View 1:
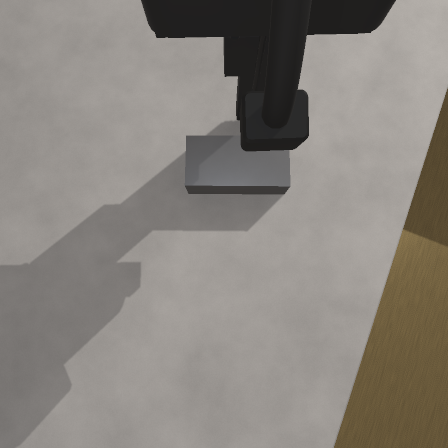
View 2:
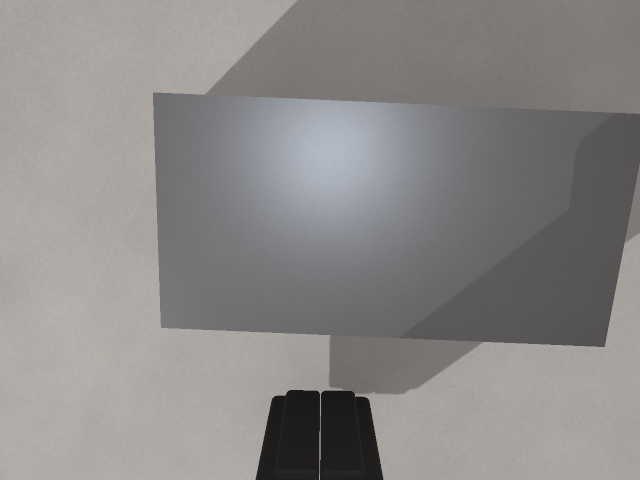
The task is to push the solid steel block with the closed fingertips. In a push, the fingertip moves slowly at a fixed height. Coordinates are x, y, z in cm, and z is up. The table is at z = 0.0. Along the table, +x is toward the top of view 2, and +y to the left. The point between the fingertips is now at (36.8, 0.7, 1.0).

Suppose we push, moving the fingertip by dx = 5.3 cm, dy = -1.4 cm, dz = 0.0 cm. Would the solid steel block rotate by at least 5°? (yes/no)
no
